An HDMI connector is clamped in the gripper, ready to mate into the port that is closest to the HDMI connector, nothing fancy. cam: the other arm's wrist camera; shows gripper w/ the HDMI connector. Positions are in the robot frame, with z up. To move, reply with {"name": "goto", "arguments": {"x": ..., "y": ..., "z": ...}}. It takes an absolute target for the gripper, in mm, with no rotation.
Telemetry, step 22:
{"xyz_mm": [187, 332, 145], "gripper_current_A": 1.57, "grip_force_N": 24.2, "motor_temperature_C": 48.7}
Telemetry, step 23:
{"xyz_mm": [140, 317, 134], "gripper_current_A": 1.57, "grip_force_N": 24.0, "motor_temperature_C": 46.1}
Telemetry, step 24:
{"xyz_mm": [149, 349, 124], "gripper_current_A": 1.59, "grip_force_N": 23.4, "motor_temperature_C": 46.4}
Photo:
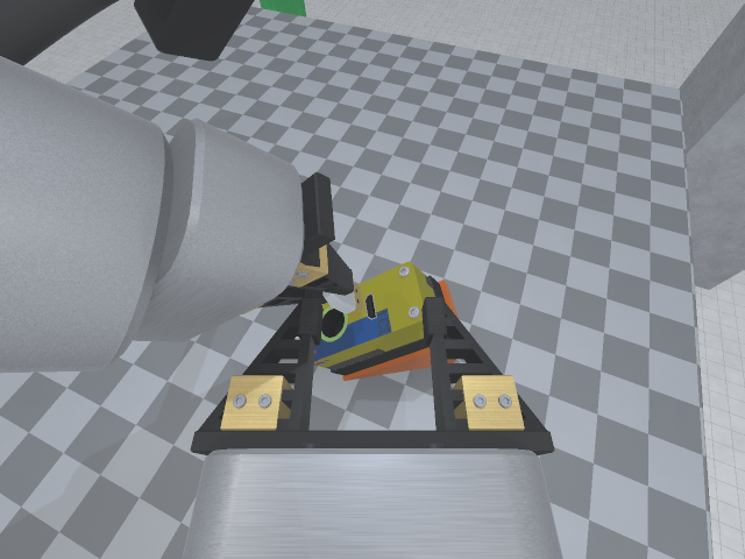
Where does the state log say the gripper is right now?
[149, 349, 124]
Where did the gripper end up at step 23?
[140, 317, 134]
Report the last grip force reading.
23.4 N
